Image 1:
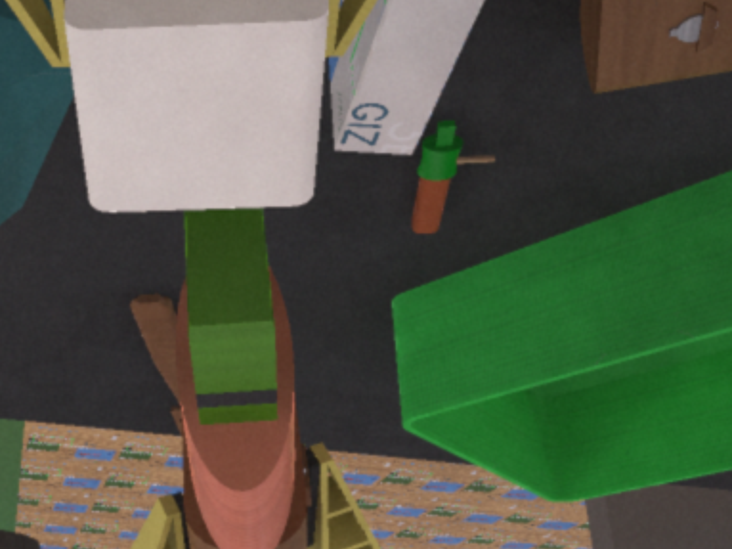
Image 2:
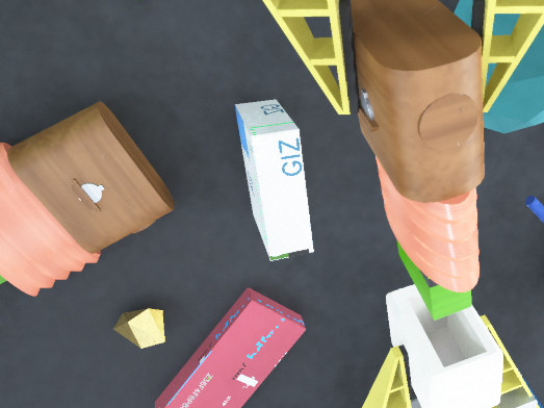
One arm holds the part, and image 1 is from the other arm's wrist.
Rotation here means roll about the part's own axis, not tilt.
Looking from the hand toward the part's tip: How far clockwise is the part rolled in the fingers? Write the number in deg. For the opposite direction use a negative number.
-21
